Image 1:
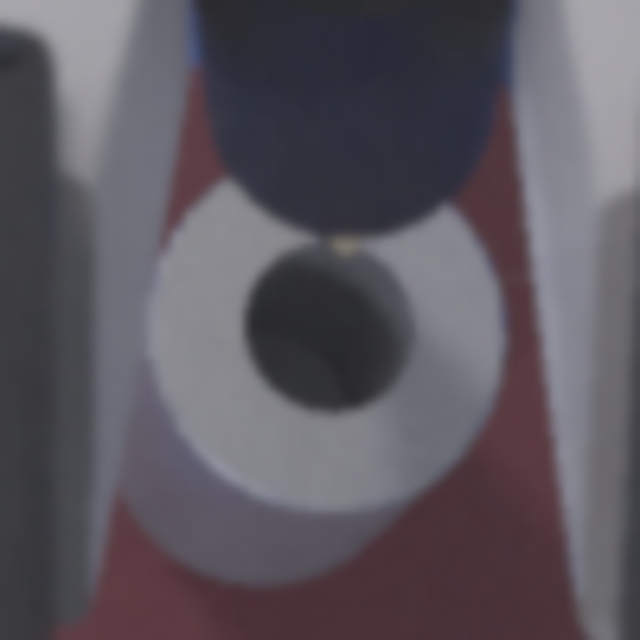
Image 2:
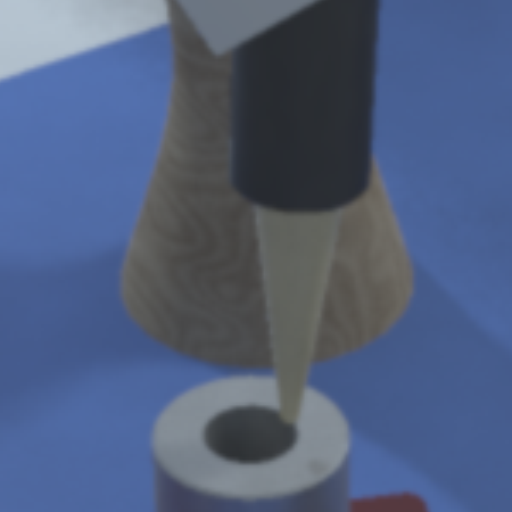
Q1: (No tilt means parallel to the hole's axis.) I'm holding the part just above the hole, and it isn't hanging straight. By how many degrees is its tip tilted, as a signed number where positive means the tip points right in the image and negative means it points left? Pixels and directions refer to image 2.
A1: -3°
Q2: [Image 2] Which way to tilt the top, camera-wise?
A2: Toward the camera.
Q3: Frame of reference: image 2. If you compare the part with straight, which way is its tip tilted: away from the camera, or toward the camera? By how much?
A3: Toward the camera, 8 degrees
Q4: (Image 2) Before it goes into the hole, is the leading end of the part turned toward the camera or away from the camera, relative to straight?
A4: toward
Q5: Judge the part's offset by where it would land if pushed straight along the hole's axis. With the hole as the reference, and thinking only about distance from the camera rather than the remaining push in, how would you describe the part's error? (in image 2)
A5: Closer to the camera than the target
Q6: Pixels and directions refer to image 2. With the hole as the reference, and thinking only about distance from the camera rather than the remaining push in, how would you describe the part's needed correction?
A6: Further from the camera
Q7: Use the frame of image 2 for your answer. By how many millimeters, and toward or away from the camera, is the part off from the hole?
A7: 2.1 mm toward the camera.
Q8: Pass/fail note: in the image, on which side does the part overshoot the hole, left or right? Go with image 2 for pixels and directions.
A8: Right
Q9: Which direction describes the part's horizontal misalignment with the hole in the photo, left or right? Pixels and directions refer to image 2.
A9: Right
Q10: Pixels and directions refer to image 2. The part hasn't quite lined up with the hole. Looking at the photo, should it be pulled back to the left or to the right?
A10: It should be pulled back to the left.
